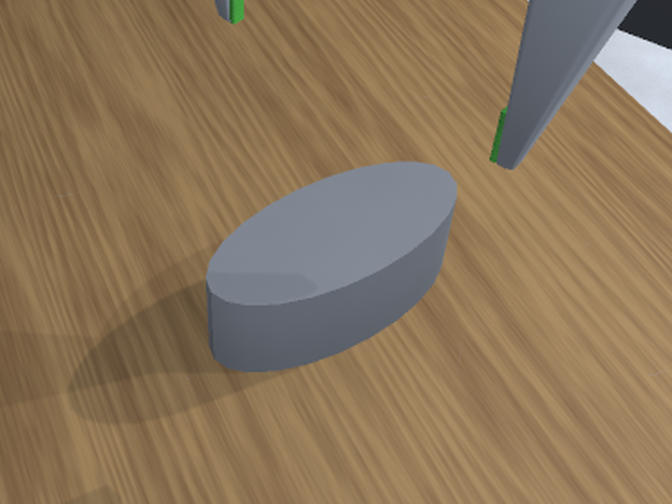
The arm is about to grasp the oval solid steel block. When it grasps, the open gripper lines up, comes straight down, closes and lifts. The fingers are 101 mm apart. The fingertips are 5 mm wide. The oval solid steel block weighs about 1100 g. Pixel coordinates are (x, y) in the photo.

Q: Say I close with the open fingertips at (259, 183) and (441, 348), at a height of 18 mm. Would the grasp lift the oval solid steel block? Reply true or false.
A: true
